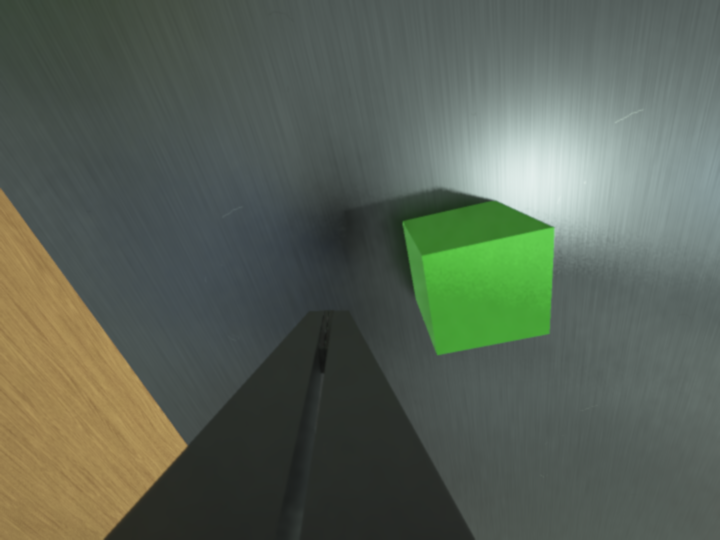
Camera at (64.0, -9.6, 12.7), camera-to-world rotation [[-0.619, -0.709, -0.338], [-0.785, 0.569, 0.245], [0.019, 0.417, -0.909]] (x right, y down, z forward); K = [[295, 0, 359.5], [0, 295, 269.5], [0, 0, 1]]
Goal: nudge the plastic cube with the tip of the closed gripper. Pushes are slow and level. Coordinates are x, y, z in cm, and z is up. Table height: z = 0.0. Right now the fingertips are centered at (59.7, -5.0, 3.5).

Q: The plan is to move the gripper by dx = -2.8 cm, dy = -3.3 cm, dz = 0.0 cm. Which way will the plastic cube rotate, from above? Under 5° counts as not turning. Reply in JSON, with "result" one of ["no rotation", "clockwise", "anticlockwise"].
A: {"result": "anticlockwise"}
